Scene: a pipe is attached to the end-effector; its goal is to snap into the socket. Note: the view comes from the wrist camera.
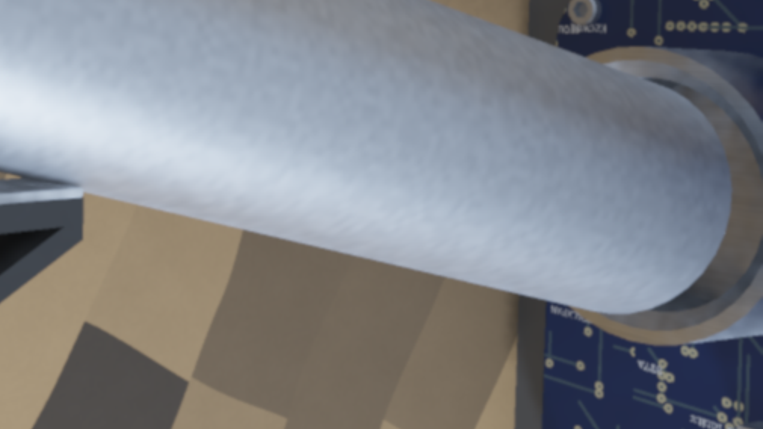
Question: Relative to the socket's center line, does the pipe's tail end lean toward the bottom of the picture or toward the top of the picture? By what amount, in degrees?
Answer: 12° up
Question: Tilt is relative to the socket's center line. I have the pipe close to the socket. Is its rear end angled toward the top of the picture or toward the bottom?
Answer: Top
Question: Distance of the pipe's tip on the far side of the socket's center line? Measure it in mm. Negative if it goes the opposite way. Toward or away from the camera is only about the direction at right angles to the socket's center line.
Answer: -2.0
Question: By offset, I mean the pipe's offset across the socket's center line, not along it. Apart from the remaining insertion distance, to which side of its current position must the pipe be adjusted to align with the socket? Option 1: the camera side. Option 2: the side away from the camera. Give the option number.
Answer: 2
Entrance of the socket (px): (635, 193)
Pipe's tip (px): (612, 193)
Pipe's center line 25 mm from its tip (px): (463, 148)
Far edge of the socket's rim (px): (536, 196)
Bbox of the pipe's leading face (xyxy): [513, 79, 731, 312]
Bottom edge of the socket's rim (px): (650, 313)
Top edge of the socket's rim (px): (620, 77)
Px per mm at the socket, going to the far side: 7.7
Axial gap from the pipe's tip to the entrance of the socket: 6.9 mm
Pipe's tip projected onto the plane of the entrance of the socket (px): (650, 192)
